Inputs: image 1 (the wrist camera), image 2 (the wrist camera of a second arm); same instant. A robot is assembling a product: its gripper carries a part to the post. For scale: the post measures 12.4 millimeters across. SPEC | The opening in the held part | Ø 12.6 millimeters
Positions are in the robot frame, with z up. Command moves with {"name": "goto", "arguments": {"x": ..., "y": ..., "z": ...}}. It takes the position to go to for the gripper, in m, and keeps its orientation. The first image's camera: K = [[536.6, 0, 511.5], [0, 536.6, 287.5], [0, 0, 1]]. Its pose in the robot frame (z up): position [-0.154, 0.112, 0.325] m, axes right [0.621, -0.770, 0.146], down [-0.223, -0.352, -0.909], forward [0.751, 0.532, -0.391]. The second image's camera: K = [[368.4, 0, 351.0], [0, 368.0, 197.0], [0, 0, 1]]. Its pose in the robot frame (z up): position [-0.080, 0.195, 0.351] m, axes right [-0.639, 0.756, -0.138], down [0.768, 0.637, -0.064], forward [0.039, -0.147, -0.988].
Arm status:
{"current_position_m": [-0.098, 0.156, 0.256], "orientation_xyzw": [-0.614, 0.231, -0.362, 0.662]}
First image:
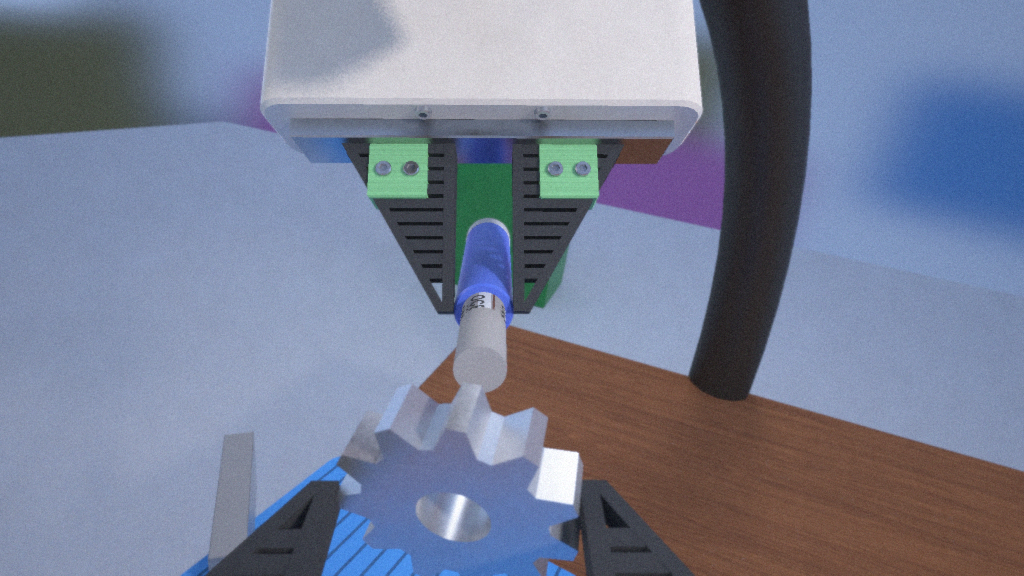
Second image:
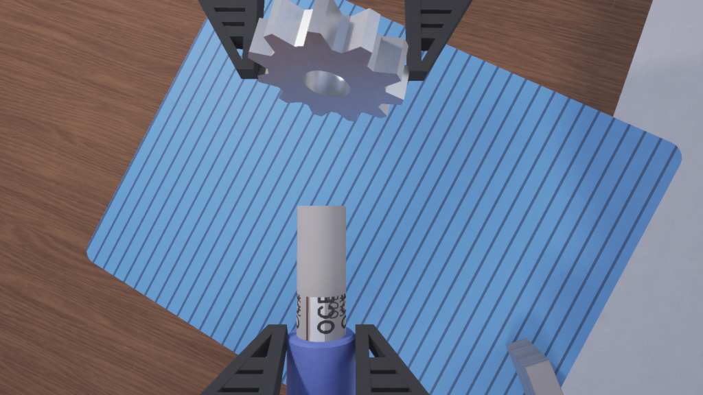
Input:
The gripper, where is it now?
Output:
[-0.098, 0.156, 0.256]
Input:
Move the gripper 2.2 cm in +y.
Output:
{"name": "goto", "arguments": {"x": -0.098, "y": 0.178, "z": 0.256}}
